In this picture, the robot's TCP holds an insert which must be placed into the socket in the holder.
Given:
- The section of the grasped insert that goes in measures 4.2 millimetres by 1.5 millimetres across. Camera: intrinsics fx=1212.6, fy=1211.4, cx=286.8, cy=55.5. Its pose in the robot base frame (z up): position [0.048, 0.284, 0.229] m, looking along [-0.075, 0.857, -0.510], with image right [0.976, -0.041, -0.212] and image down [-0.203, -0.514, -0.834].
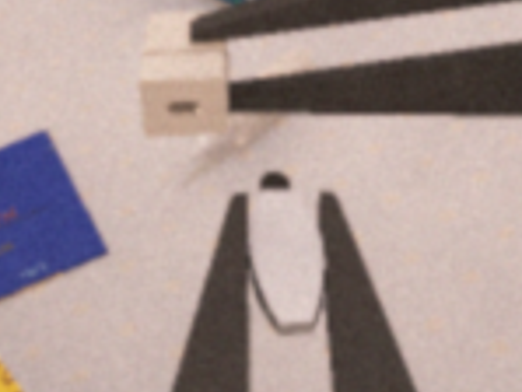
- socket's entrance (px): [183, 107]
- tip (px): [273, 173]
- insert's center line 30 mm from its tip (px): [290, 289]
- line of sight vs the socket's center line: 31 degrees
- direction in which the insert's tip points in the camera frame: [-0.07, -0.36, 0.93]
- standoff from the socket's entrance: 17.6 mm
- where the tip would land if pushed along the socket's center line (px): [271, 108]

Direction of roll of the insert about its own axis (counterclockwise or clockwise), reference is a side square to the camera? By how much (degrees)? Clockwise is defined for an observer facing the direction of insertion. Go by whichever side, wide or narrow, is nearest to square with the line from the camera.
Hard to tell from this view: probably between 21 degrees clockwise and 14 degrees counterclockwise. I'd look again from closer, or from another side.

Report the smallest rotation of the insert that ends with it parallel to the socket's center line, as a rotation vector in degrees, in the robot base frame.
[7, 0, -4]

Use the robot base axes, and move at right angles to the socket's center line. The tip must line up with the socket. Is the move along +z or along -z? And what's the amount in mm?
+z, 3.2 mm

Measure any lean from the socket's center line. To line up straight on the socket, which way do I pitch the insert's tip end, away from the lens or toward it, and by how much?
Toward the lens, 8°

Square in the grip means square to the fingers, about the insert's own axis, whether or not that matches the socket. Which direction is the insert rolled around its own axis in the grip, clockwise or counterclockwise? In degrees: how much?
Can't tell exactly from this view: probably between 21 degrees clockwise and 14 degrees counterclockwise. I'd look again from closer, or from another side.

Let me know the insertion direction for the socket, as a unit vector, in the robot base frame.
[0.00, 1.00, -0.04]

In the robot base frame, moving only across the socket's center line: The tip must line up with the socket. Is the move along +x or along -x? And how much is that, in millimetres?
-x, 12.8 mm

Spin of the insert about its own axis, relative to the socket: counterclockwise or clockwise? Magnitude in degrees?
Unclear from this view: probably between 22 degrees clockwise and 12 degrees counterclockwise. I'd look again from closer, or from another side.

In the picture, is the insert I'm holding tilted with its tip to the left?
Yes

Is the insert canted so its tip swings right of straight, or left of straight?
Left
